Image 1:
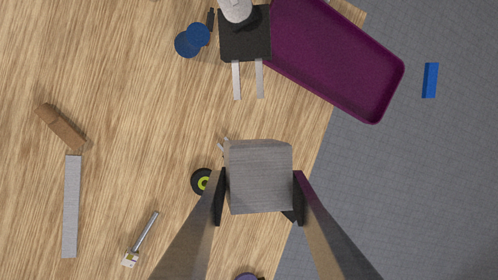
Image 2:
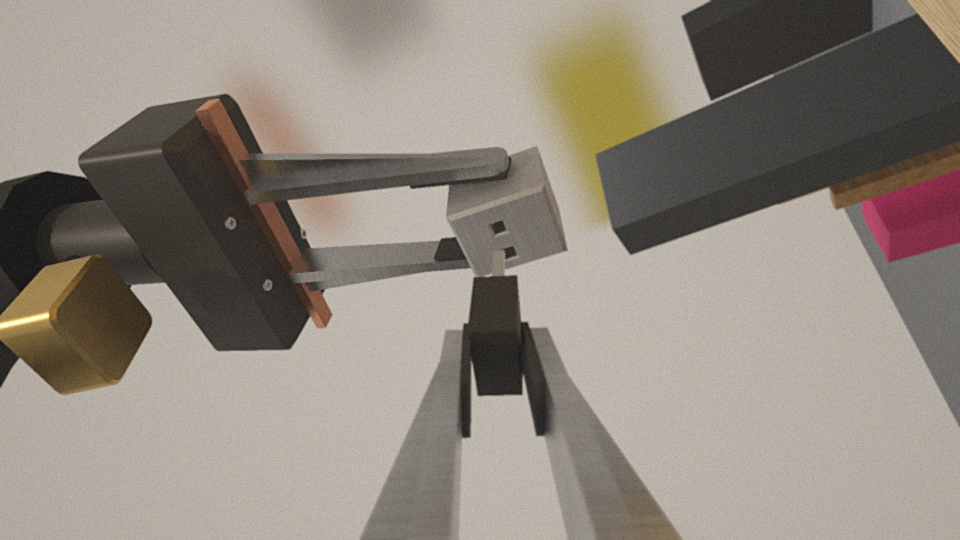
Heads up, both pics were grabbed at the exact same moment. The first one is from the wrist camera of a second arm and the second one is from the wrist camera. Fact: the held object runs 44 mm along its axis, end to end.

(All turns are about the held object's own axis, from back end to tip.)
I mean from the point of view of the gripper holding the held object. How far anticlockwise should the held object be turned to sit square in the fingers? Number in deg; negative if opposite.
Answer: -5
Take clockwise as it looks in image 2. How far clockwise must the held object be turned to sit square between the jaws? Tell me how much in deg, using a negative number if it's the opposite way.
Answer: 5
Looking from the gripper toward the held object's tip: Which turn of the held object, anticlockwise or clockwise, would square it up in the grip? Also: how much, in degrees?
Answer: clockwise, 5°
